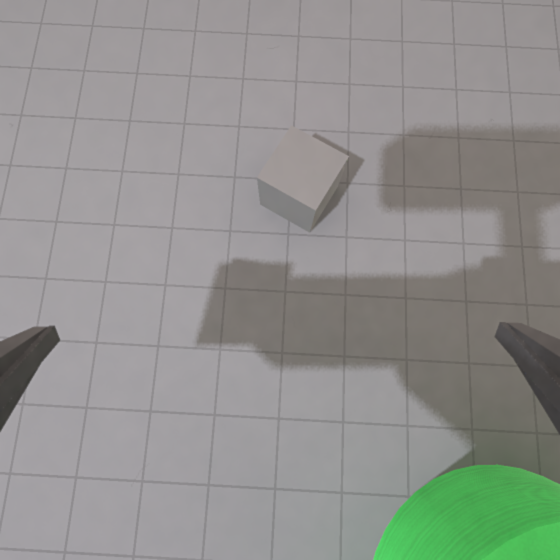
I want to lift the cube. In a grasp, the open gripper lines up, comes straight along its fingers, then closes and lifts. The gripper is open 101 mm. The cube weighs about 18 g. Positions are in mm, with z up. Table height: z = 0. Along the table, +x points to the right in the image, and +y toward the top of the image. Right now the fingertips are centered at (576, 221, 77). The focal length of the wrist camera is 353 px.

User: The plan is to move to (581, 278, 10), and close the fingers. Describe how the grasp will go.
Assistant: It slips out as the fingers close.
